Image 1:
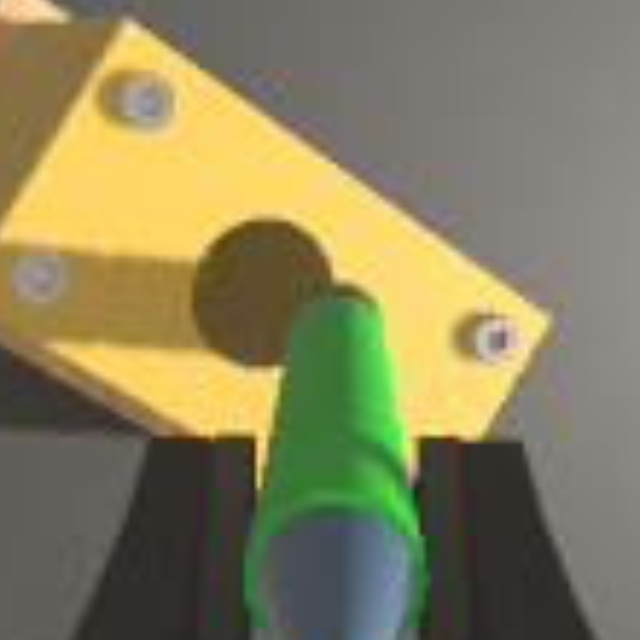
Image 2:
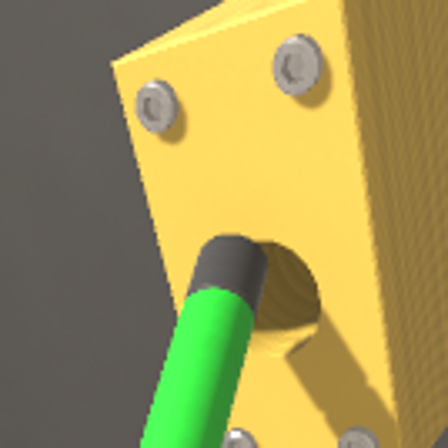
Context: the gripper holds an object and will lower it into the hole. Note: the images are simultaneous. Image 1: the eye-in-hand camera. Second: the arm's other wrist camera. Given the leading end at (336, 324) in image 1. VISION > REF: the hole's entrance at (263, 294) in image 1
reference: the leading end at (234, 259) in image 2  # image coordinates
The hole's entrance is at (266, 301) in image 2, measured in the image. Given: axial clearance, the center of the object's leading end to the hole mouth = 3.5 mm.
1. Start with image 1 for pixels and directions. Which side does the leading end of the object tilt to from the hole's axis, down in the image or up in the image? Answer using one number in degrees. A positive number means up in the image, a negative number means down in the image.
8

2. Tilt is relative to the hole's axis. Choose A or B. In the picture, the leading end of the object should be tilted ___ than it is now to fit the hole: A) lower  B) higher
A

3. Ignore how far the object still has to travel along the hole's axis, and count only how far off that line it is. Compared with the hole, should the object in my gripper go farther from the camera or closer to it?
It should go closer to the camera.

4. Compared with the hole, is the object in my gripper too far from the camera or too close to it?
It's too far from the camera.

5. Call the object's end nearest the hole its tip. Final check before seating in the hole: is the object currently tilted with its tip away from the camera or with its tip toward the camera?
It is tilted with its tip 23° away from the camera.

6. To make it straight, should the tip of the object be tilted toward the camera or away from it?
The tip should be tilted 23° toward the camera.

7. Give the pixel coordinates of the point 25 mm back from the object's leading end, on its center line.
(336, 370)

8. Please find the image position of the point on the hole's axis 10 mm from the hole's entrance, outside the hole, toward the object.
(303, 309)

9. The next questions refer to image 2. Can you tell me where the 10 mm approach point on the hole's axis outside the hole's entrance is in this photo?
(227, 336)

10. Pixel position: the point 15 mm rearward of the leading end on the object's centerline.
(208, 349)

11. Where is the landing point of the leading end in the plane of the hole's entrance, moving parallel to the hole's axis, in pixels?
(247, 247)

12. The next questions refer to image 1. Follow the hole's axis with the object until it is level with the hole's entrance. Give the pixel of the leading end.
(322, 319)

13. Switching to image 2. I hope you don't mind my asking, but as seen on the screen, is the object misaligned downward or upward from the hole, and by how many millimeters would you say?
Upward, 6.5 mm

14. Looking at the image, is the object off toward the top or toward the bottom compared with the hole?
It's off toward the top of the image.
